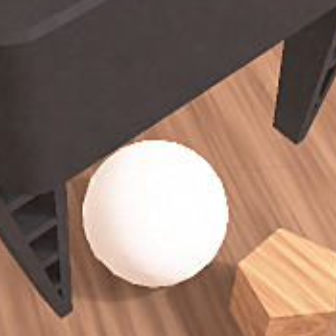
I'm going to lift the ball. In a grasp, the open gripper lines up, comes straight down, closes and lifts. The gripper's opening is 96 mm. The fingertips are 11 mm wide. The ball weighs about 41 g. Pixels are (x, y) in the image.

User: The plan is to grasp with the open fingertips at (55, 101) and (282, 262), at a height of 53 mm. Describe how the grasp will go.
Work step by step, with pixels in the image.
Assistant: Way in: clear.
Between the pads: nothing. They close 2 mm short of it.
Answer: The fingers miss it, and close on air.
